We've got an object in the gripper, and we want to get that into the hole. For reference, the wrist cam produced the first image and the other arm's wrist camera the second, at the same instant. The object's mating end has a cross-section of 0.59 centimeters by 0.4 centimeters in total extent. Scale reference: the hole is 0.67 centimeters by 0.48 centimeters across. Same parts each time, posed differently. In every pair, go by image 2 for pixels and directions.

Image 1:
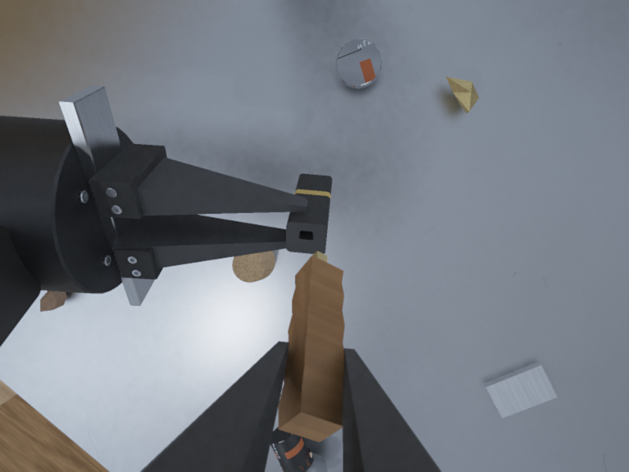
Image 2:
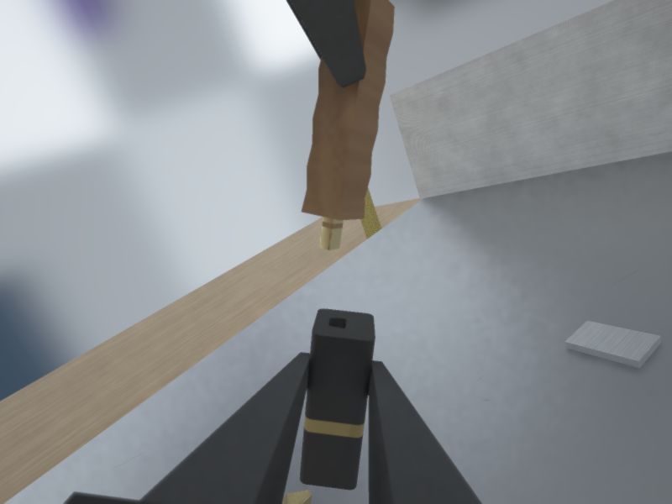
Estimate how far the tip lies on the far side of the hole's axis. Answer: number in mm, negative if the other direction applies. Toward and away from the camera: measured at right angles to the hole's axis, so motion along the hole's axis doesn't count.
7.4
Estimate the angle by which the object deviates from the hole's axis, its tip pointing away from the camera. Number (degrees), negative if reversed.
-2
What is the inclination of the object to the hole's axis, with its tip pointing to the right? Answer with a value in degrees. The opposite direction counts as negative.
-3
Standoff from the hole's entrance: 19.3 mm

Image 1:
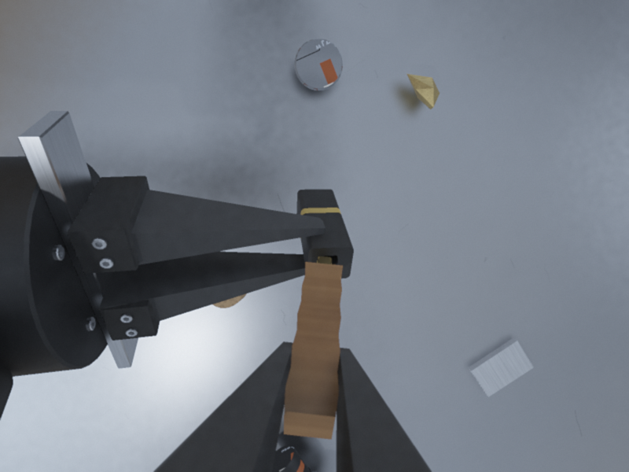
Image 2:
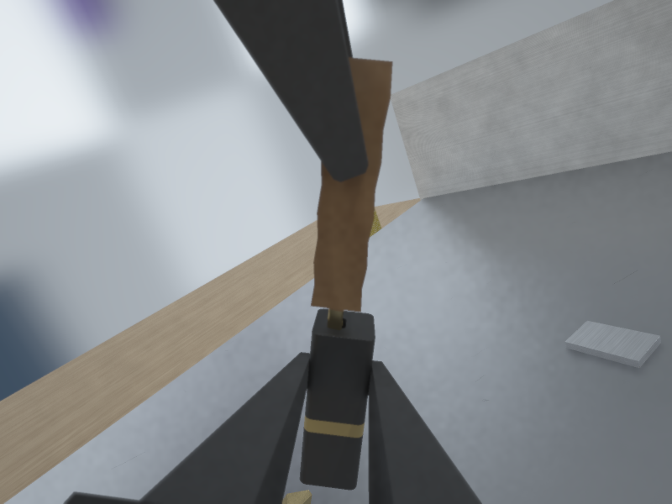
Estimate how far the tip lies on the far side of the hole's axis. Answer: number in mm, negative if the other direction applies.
-2.4
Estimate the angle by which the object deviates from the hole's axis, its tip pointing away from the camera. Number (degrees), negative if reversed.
12
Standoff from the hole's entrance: 0.8 mm

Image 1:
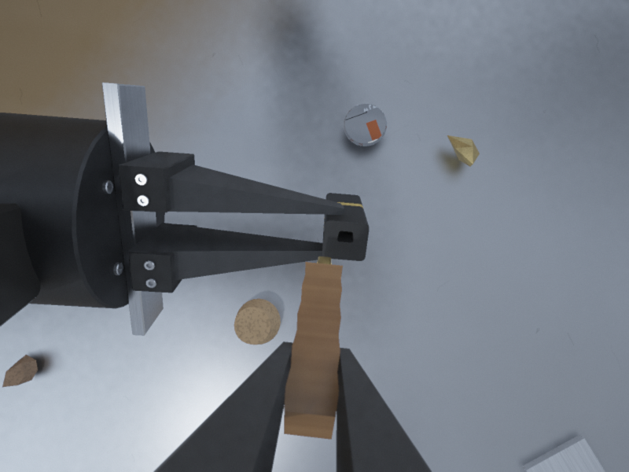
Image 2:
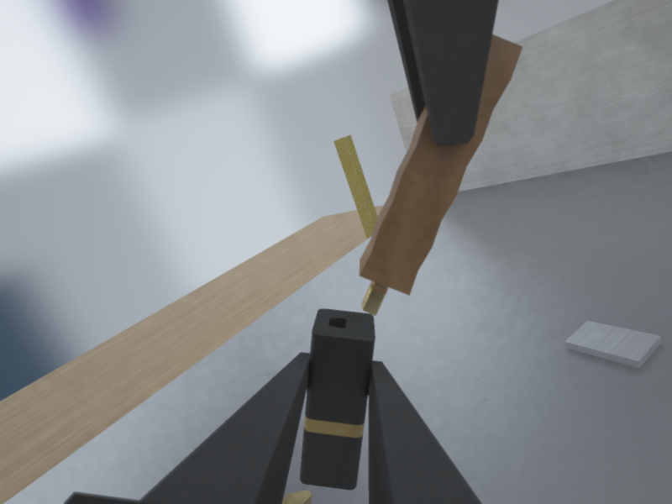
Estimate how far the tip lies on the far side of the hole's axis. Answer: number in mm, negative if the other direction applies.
-7.7
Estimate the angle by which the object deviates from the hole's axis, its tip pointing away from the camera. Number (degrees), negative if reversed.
1
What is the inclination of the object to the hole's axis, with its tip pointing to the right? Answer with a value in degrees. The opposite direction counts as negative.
-16
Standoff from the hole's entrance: 8.2 mm

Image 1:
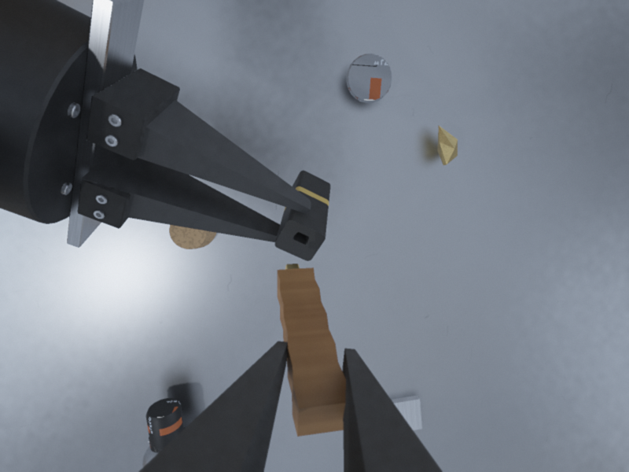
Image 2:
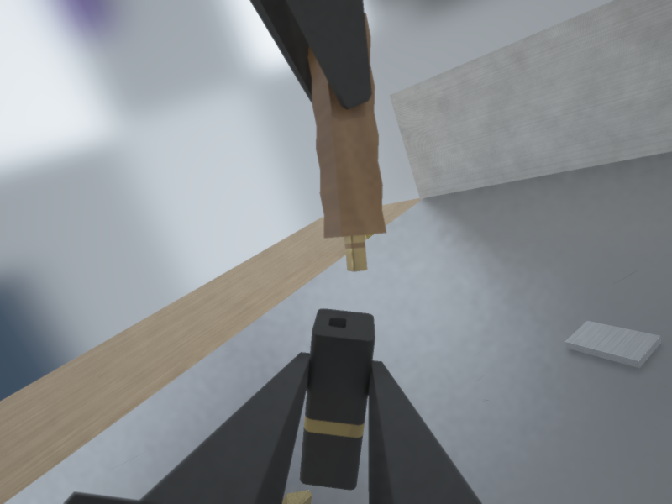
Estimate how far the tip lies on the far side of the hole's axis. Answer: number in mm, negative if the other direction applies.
-0.4
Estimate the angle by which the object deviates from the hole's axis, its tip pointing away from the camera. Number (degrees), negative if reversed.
-11
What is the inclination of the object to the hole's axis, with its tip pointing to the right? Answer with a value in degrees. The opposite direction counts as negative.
11
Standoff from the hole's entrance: 15.7 mm

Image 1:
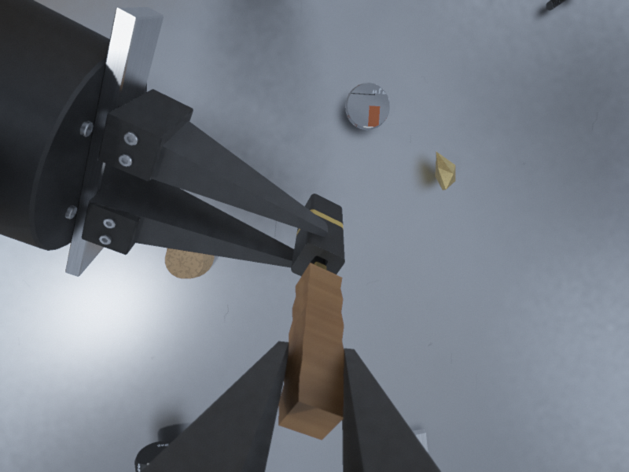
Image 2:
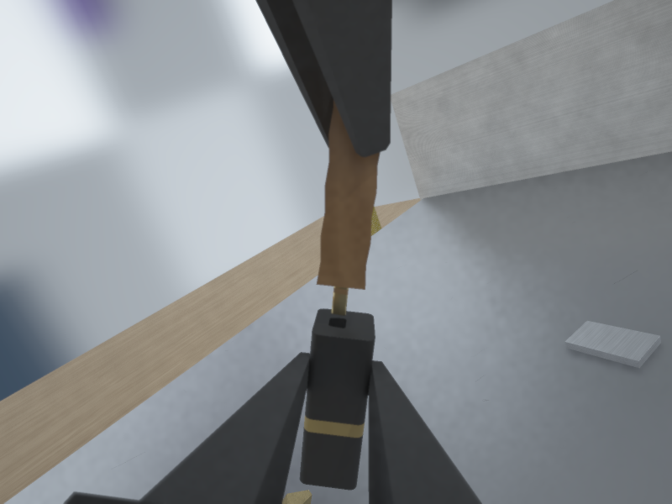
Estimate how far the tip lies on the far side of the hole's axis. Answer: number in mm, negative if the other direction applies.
0.0
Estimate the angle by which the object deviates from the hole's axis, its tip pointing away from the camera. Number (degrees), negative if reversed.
0
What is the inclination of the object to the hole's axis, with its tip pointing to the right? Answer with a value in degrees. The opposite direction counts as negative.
0
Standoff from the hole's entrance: 3.4 mm
